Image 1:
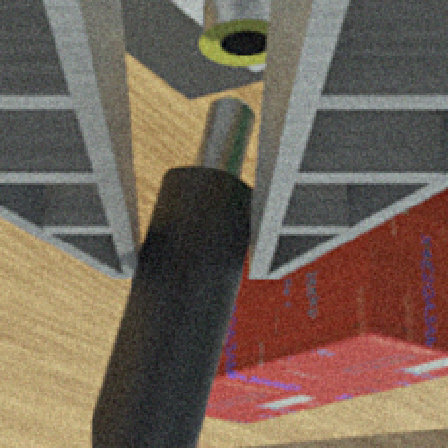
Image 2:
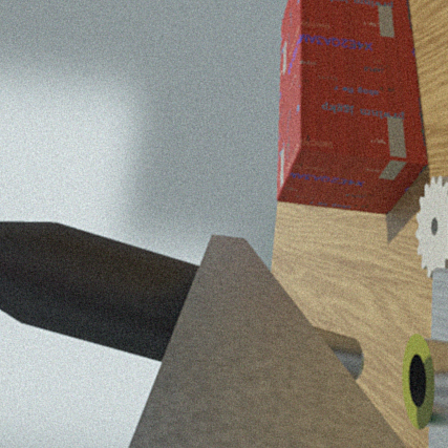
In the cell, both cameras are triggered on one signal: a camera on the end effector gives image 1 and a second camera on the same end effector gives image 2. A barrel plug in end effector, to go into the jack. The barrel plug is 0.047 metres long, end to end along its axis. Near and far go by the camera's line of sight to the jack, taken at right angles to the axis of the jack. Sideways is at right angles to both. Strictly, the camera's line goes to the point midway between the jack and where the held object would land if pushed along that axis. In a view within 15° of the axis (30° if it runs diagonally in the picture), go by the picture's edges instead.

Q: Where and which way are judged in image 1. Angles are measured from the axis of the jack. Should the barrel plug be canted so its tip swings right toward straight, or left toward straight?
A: Left
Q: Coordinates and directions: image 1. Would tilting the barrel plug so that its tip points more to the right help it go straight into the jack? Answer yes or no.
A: no
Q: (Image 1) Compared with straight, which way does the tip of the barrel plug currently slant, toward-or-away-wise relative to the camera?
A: Away from the camera
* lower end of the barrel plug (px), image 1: (234, 106)
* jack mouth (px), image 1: (245, 43)
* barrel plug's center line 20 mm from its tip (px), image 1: (190, 265)
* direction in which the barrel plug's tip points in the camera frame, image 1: [0.25, -0.92, 0.31]
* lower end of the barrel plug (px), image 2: (356, 363)
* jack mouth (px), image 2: (417, 380)
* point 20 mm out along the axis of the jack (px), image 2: (254, 361)
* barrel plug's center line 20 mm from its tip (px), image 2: (202, 318)
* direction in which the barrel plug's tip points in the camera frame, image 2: [0.93, 0.33, 0.16]
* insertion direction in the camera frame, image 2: [0.99, 0.12, 0.02]
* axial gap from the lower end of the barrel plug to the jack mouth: 0.0078 m
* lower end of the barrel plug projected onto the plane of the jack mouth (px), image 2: (419, 371)
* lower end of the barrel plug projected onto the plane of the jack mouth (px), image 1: (234, 43)
